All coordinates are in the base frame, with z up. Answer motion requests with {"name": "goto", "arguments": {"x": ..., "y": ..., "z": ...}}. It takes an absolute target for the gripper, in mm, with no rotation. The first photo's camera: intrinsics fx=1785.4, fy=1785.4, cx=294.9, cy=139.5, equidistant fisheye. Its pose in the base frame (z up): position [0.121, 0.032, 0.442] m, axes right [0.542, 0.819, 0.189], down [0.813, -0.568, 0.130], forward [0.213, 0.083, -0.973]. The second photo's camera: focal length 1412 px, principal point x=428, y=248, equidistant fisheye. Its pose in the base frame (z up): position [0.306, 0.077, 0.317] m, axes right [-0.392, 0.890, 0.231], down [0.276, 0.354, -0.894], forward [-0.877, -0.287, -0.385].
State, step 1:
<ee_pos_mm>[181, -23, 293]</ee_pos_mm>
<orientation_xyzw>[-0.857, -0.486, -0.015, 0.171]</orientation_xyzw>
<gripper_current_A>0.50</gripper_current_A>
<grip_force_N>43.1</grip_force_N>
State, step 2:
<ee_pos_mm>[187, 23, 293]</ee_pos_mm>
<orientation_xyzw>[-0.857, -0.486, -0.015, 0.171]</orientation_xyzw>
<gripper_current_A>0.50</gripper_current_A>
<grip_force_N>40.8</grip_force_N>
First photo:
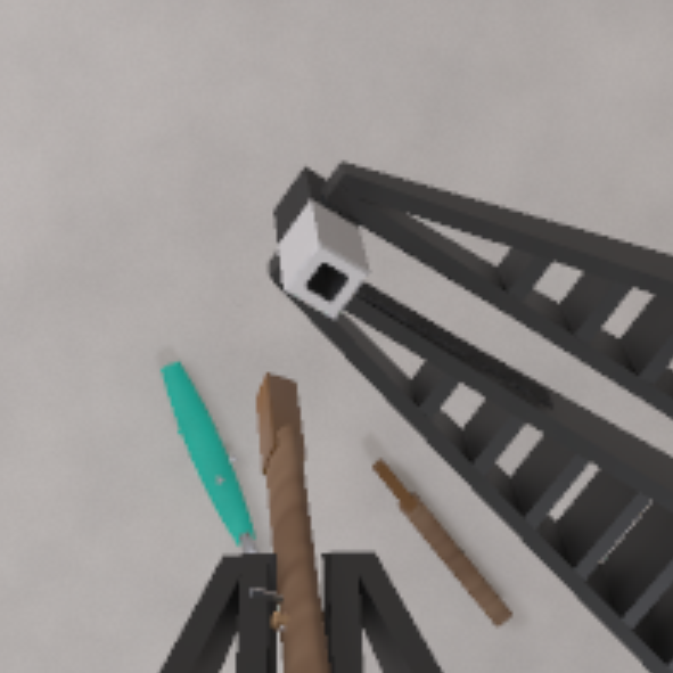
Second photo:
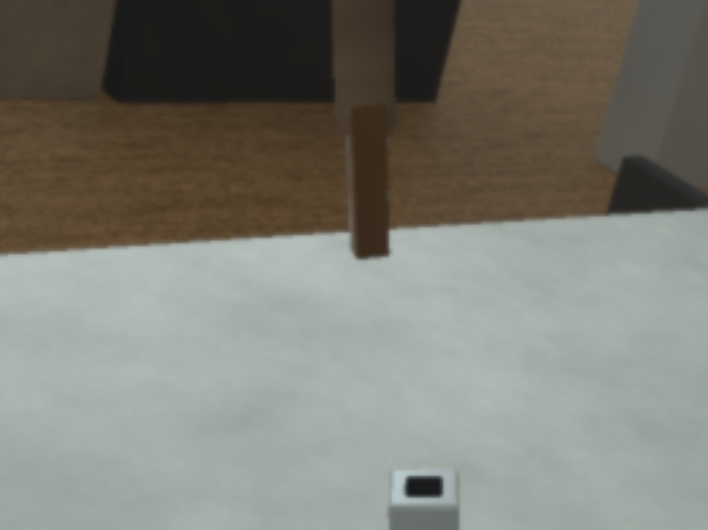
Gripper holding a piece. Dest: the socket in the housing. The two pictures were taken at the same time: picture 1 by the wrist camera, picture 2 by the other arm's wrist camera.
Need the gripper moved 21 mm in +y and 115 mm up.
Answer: {"name": "goto", "arguments": {"x": 187, "y": 44, "z": 408}}
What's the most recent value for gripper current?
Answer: 0.50 A
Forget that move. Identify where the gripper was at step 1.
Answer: [181, -23, 293]
